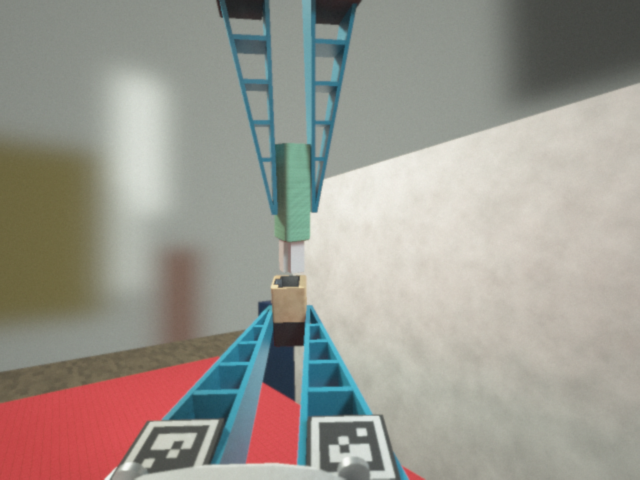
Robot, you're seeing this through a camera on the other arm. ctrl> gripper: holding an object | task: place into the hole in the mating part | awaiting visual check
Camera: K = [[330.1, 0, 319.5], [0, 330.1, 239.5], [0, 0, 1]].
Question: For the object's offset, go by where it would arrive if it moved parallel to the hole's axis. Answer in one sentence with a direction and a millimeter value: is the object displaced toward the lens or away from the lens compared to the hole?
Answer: It is displaced 6.9 mm away from the lens.
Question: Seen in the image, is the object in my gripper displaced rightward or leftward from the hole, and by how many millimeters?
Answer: Rightward, 1.6 mm
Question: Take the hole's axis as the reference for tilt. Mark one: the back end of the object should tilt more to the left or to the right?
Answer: left
